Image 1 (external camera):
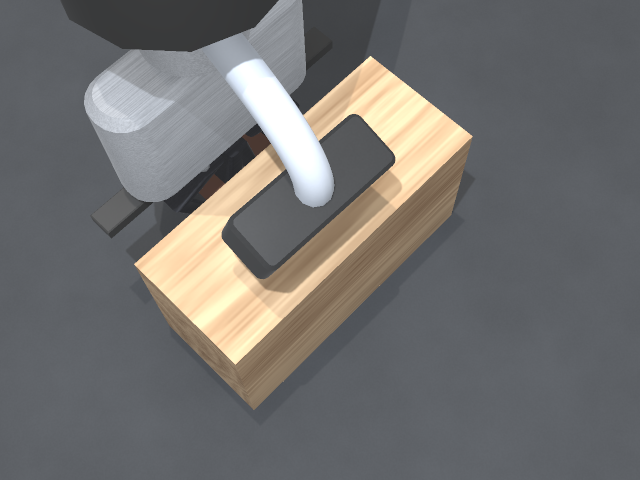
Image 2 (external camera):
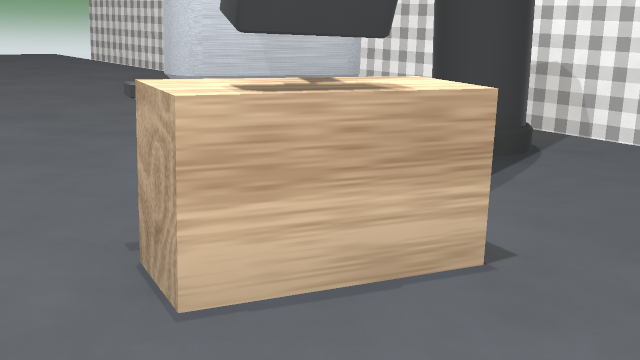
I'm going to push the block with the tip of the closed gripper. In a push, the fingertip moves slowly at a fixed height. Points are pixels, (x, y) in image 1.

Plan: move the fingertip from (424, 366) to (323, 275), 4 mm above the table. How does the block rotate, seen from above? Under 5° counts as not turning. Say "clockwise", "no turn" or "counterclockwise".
no turn
